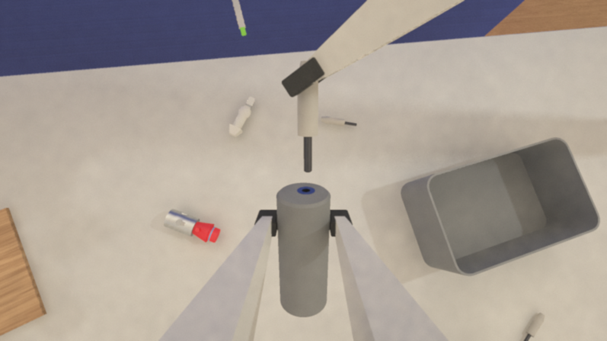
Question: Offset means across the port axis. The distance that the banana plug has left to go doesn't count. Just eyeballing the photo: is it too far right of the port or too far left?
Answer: It's too far right.
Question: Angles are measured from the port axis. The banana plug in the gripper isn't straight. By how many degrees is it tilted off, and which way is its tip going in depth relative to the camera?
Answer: 6°, tip toward the camera
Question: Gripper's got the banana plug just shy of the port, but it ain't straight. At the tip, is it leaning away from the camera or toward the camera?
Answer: Toward
